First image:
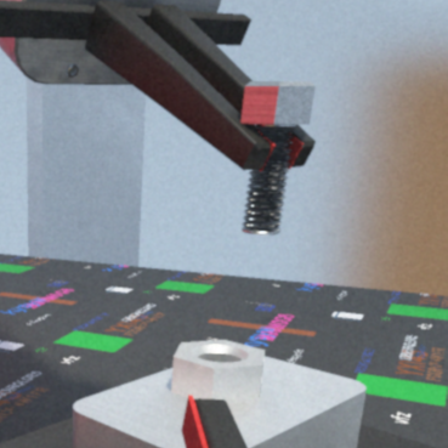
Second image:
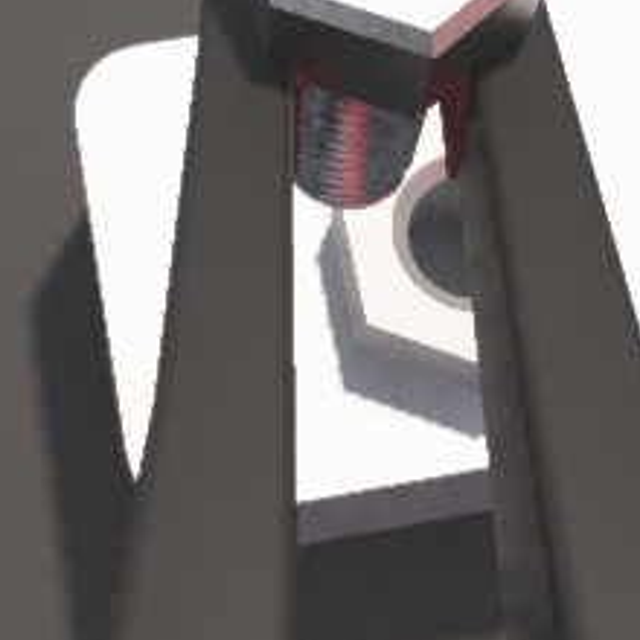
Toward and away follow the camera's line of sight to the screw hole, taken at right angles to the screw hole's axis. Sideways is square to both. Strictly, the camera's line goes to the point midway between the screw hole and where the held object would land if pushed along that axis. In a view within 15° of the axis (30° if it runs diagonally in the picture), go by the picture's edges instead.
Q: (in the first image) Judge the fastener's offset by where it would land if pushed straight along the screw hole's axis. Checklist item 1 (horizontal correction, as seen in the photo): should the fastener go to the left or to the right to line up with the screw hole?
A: Left

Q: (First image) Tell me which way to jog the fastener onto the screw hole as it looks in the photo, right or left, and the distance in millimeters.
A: Left, 8.8 millimeters

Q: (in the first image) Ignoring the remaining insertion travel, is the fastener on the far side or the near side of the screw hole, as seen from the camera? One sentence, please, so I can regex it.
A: It is on the far side.

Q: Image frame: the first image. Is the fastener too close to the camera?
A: No.

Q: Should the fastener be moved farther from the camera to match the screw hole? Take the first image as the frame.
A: No

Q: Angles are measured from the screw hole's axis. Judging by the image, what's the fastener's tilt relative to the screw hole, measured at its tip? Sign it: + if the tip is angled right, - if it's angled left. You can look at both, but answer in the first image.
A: -2°

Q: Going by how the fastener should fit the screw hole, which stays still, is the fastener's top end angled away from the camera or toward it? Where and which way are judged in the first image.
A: The top end is angled 2 degrees toward the camera.

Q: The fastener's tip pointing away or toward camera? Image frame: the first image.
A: away
